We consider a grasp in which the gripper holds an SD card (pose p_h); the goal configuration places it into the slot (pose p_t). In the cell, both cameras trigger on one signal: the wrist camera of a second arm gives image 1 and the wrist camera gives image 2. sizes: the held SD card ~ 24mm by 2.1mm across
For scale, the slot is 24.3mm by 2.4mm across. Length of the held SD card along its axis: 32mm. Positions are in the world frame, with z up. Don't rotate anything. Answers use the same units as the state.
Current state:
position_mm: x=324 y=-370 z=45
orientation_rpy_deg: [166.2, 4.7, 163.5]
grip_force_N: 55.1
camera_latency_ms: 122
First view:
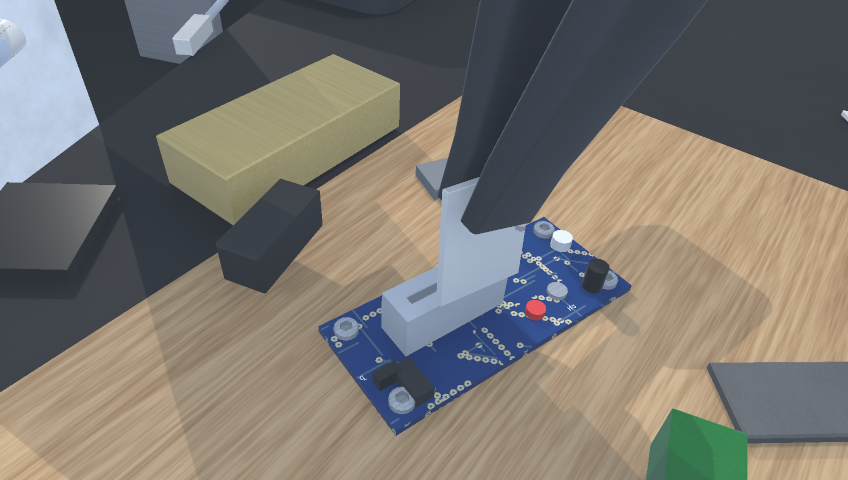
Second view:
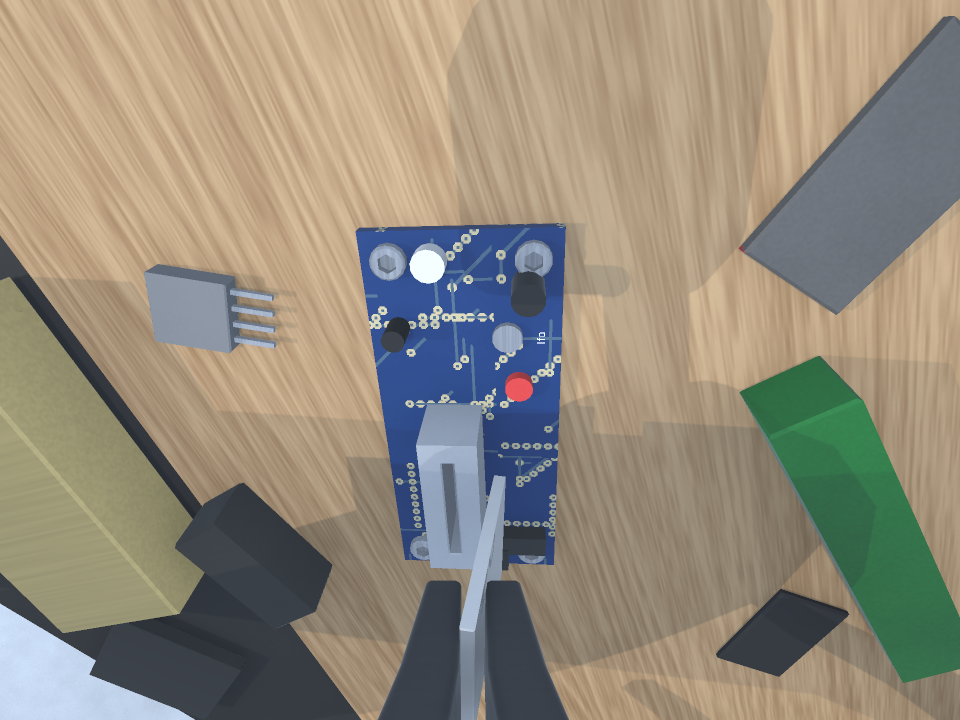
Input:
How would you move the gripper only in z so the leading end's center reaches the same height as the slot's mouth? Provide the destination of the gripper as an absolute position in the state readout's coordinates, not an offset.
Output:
x=324 y=-370 z=40
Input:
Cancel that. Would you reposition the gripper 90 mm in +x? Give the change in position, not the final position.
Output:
x=90 y=0 z=0
